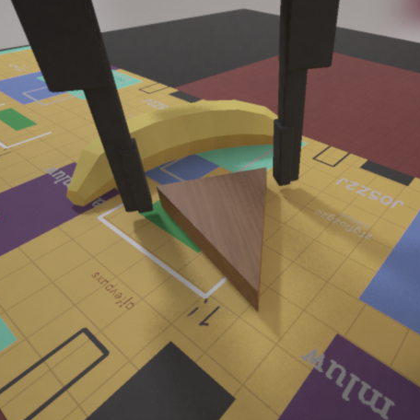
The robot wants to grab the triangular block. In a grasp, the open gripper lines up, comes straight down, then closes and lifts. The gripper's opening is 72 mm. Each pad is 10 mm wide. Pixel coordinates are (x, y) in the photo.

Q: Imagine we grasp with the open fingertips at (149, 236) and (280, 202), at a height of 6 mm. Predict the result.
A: It's held firmly, and lifts cleanly.
